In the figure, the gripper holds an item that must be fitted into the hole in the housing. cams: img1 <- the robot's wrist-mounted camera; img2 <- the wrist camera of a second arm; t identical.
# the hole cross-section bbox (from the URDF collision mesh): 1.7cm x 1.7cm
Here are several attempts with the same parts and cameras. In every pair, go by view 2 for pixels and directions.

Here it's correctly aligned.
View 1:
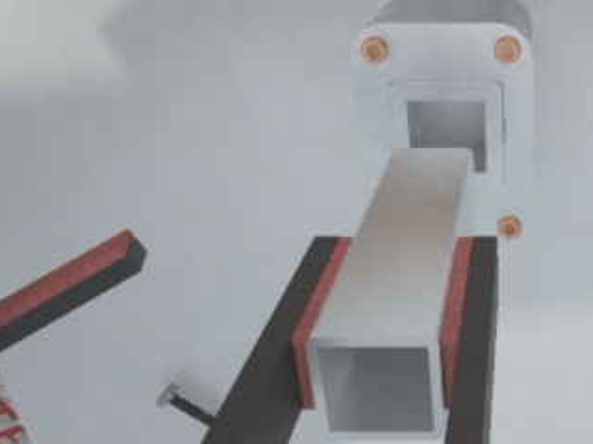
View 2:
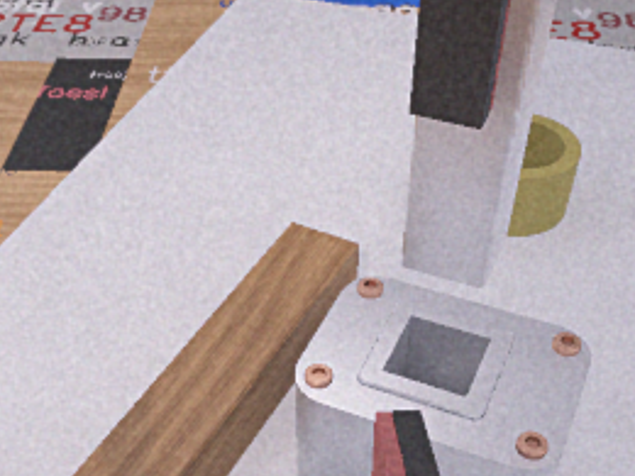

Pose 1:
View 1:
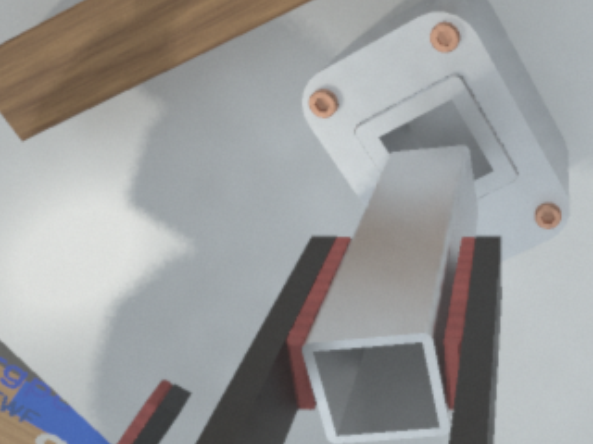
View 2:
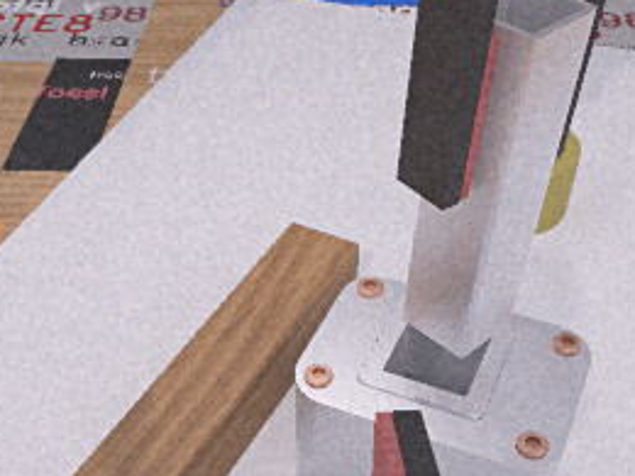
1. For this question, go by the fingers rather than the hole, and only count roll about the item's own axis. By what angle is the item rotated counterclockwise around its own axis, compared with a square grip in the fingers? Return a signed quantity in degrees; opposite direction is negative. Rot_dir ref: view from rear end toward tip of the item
6

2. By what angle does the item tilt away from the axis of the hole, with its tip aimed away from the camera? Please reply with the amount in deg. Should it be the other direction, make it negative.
-1

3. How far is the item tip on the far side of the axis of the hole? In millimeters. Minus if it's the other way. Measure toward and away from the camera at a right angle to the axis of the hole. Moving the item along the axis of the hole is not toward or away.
-1

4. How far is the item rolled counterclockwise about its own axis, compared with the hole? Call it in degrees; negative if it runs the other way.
-22

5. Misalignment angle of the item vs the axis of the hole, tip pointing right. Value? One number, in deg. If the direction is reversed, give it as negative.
-2
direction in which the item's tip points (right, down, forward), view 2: [-0.01, 0.68, 0.73]

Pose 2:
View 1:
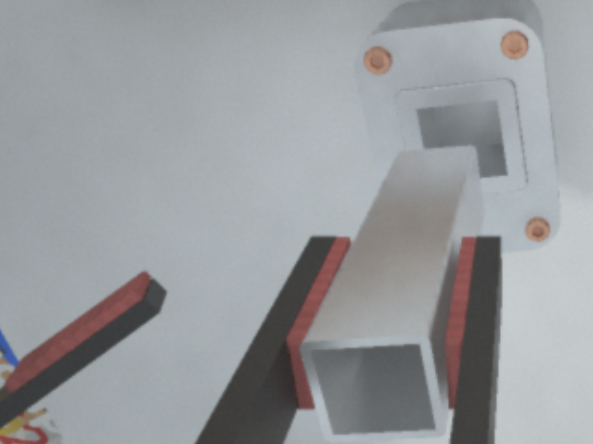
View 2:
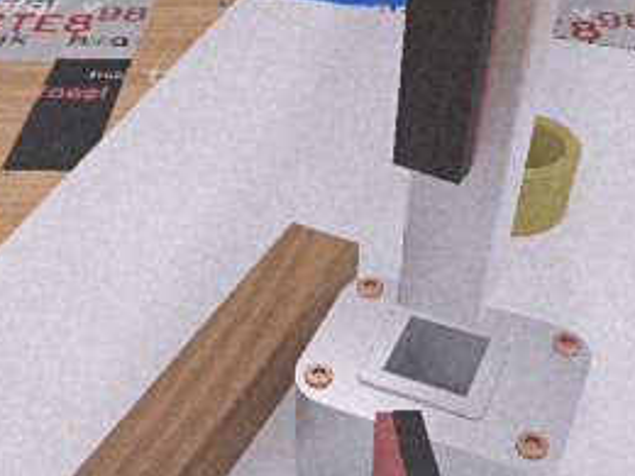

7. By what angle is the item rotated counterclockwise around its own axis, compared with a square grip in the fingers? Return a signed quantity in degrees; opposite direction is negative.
5

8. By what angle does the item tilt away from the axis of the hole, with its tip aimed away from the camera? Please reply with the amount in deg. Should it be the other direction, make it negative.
1

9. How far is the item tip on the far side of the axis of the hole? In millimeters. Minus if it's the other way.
-3

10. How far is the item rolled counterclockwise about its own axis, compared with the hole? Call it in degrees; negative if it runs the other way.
-1

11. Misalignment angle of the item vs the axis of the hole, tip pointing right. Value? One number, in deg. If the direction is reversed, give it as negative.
0
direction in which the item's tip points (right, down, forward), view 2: [0.03, 0.66, 0.75]

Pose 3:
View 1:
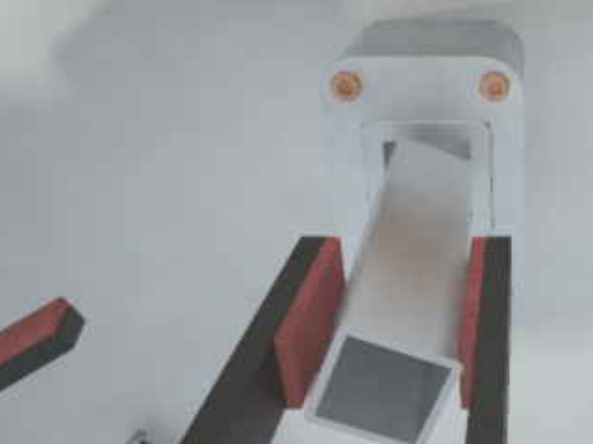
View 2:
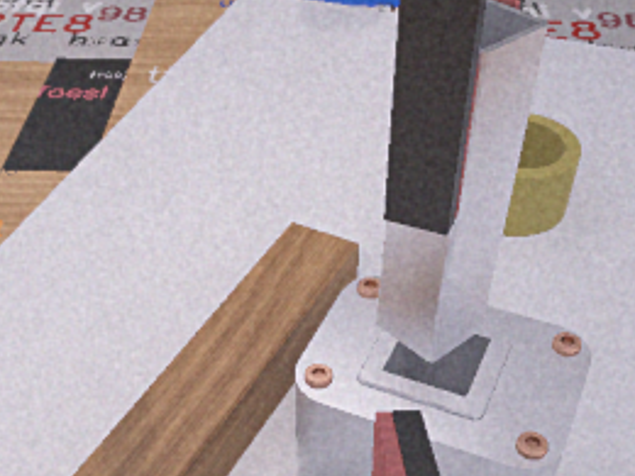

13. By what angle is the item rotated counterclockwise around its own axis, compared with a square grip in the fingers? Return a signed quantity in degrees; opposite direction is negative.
-24

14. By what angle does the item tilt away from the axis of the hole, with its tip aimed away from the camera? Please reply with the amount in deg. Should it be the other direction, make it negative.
-2

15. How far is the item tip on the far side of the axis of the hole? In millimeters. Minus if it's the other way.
1

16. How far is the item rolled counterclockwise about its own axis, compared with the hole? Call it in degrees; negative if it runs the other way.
-24

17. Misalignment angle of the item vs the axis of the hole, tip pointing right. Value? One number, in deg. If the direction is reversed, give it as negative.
-1
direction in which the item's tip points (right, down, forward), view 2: [0.00, 0.70, 0.72]

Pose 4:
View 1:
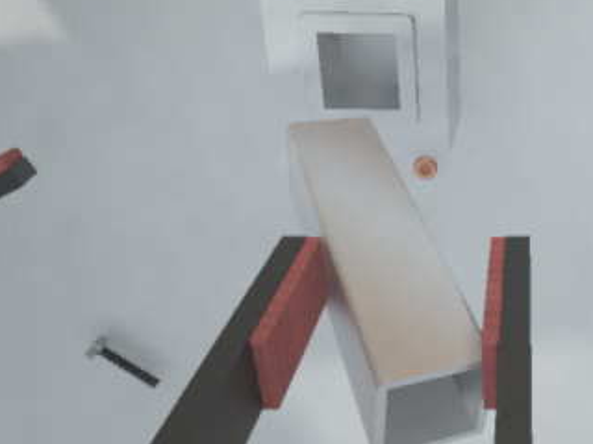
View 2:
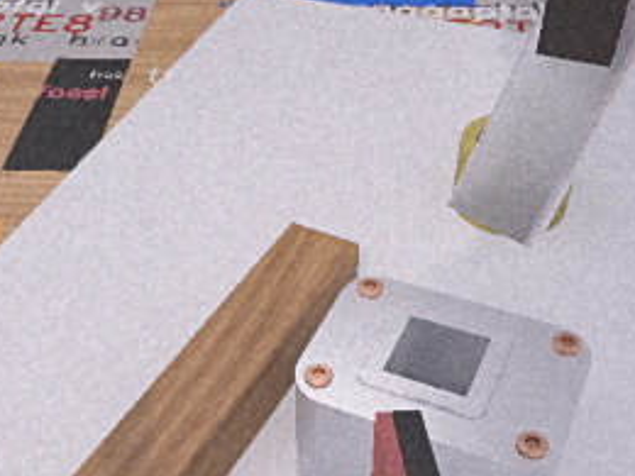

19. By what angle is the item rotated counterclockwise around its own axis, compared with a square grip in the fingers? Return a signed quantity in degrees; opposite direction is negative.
-9

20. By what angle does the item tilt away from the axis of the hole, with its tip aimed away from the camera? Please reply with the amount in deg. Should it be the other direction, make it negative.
-22

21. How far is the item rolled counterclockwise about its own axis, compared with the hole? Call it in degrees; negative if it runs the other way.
-5

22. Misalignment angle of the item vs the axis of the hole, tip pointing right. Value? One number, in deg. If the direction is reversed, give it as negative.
-17
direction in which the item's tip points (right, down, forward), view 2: [-0.35, 0.81, 0.47]
